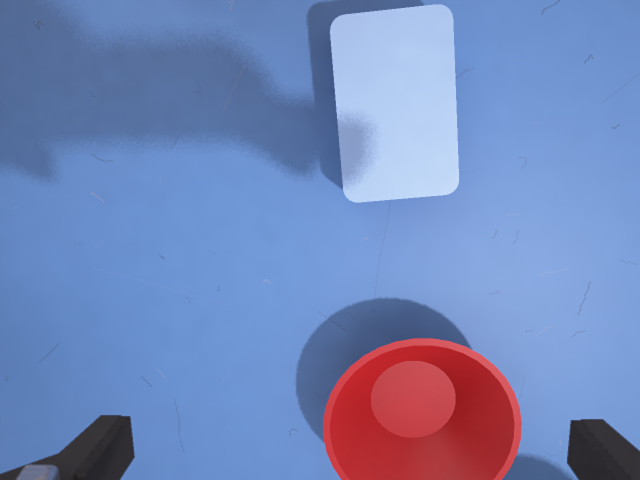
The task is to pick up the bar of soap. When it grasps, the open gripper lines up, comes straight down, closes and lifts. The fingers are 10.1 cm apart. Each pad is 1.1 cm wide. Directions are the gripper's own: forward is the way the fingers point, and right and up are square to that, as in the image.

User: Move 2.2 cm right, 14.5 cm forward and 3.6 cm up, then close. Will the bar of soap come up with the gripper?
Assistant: No.

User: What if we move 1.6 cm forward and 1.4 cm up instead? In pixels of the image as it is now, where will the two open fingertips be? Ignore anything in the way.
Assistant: (154, 353) and (543, 354)

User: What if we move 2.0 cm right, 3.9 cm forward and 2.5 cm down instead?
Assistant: (251, 434) and (570, 437)
